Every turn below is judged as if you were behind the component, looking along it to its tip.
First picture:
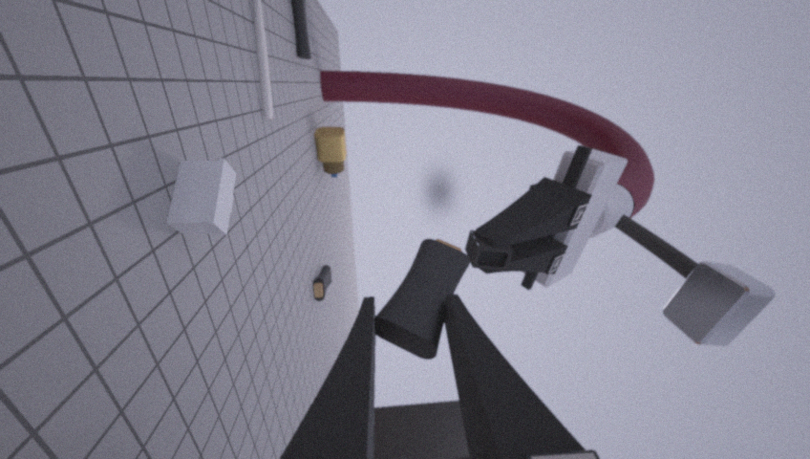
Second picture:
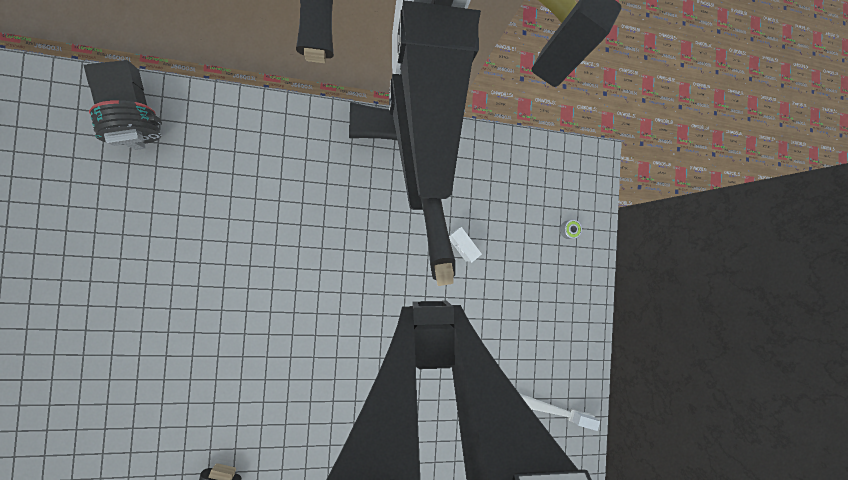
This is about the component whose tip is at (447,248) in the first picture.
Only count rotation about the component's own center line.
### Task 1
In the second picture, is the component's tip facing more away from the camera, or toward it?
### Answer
Toward
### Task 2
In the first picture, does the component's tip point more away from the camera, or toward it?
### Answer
Away
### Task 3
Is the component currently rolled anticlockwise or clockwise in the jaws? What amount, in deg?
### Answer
Clockwise, 12.9°
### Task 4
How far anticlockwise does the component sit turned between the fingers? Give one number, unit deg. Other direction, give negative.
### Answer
-12.9
